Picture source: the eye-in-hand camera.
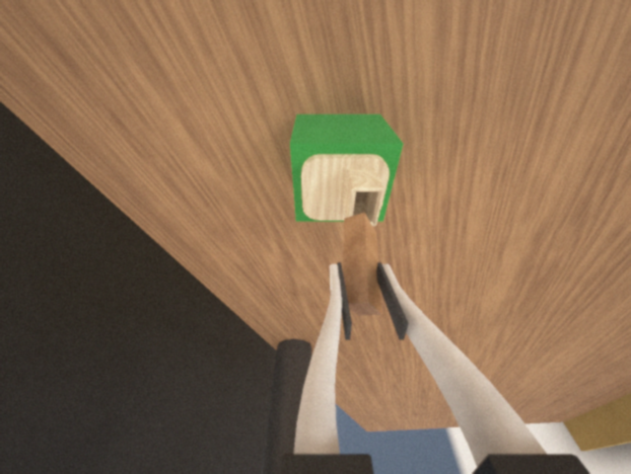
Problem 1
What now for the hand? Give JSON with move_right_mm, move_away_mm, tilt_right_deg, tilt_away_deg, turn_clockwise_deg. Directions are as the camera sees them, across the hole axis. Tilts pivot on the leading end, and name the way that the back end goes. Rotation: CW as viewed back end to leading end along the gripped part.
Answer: {"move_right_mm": 4.4, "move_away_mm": -6.0, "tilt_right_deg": 10, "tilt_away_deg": -13, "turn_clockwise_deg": 29}

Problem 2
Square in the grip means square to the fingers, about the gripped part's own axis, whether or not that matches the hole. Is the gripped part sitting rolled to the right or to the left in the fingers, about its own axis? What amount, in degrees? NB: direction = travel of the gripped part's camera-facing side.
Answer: 30° left

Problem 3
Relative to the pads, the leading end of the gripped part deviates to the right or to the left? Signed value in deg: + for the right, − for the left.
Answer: 5

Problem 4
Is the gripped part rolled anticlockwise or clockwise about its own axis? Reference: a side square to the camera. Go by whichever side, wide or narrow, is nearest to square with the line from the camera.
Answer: anticlockwise
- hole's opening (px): (364, 209)
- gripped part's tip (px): (360, 225)
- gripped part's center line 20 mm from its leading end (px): (361, 256)
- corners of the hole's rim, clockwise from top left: (356, 193), (379, 193), (372, 223), (351, 223)
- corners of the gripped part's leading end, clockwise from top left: (344, 217), (364, 212), (376, 232), (357, 236)
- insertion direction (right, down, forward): [0.00, -0.67, 0.74]
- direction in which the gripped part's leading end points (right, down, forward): [0.09, -0.84, 0.53]
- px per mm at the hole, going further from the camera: 1.4
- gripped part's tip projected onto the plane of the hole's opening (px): (359, 218)
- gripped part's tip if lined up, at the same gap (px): (366, 215)
